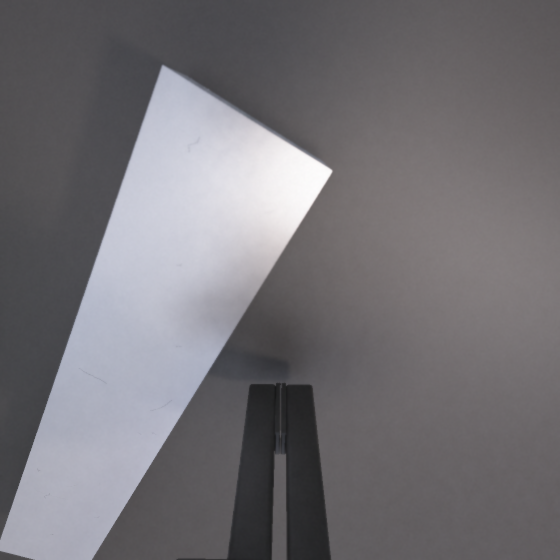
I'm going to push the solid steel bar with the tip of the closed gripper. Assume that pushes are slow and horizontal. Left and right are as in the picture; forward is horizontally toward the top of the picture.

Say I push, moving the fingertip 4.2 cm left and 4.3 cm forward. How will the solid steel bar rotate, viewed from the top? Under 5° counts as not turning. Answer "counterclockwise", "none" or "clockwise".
counterclockwise

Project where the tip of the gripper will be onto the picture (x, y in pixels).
(152, 293)

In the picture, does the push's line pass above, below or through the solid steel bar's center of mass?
Above it
